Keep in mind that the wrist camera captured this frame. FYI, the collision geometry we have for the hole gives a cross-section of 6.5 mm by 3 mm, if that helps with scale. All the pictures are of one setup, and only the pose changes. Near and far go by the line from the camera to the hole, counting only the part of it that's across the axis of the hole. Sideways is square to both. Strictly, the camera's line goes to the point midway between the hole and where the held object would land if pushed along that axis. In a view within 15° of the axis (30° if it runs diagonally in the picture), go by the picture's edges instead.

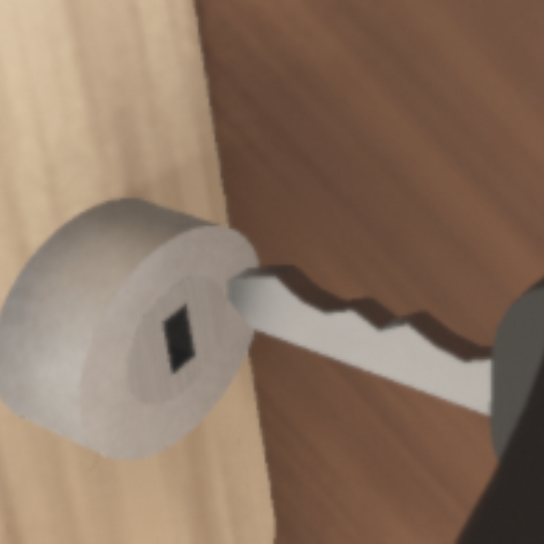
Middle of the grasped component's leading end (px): [237, 283]
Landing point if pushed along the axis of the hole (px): [189, 266]

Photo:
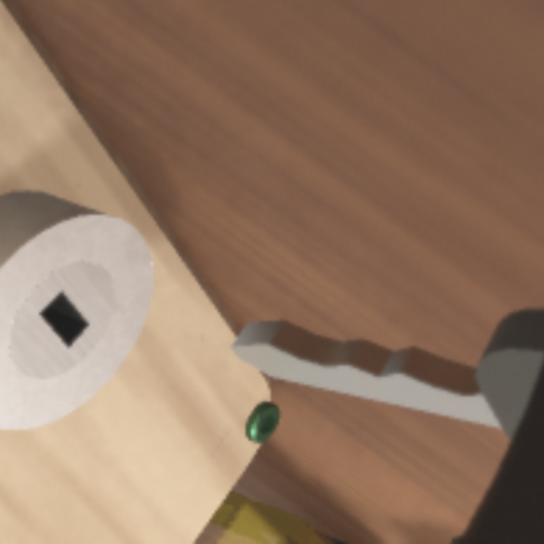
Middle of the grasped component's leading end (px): [243, 340]
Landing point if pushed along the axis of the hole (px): [75, 274]

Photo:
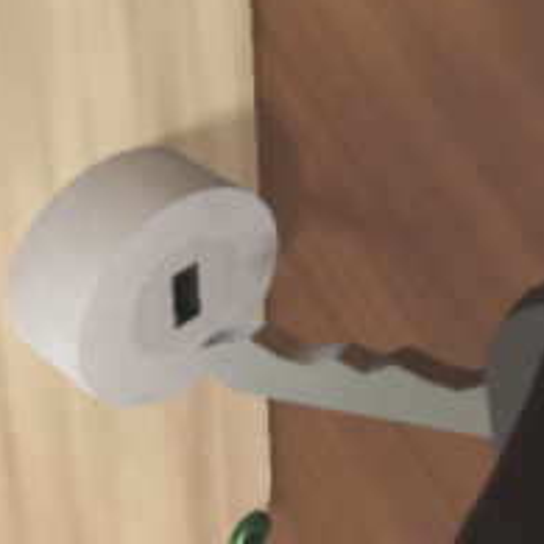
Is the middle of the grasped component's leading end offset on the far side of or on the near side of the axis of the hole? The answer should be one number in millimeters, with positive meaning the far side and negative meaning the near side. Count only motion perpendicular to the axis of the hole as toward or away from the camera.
-1.5
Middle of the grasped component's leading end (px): [209, 348]
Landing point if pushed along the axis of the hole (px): [158, 313]

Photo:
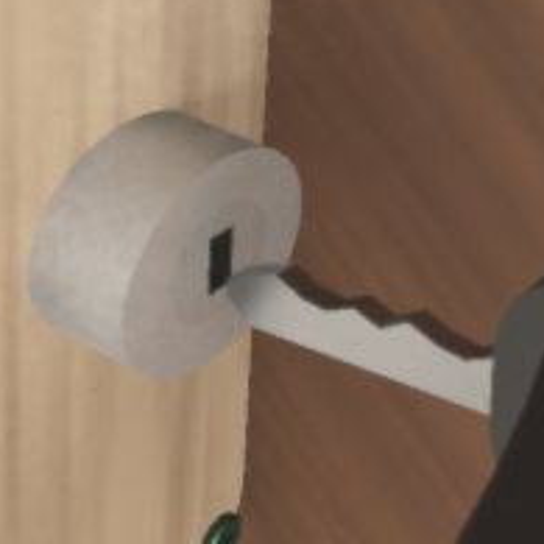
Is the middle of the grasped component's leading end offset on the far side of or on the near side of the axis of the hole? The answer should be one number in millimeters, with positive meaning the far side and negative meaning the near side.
2.4
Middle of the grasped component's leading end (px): [237, 280]
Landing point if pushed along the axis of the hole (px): [227, 276]
